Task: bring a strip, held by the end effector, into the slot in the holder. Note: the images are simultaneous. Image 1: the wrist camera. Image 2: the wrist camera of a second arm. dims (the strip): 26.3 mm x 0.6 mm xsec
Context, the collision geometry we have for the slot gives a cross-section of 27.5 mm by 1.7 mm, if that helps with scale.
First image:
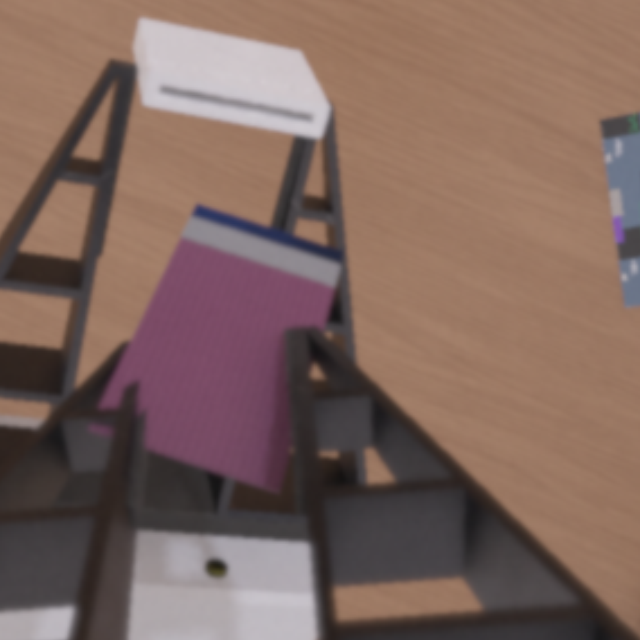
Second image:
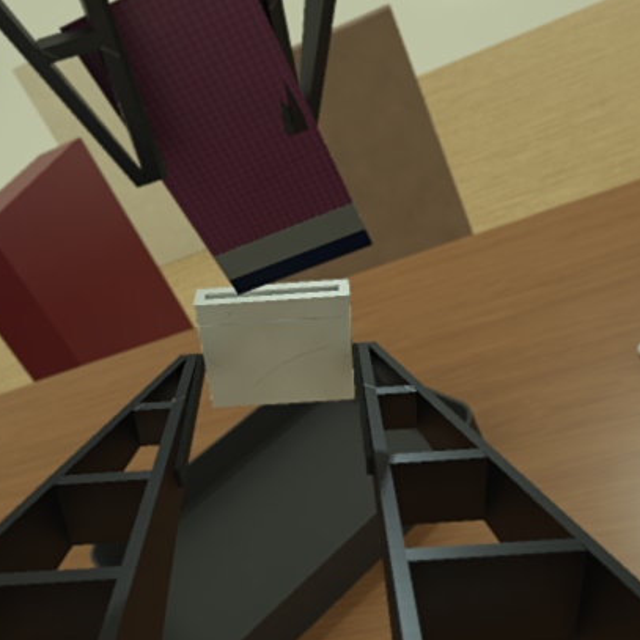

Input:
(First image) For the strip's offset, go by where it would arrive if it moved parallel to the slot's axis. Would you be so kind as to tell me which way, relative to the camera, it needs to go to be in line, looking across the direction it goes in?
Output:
Toward the camera
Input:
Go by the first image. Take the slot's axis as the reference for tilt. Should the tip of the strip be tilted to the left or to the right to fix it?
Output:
The tip should be tilted to the left.
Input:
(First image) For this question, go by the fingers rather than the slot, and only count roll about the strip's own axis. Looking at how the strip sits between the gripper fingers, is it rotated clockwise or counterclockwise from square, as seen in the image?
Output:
Clockwise
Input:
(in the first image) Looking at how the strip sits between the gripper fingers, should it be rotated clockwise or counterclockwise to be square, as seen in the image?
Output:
Counterclockwise
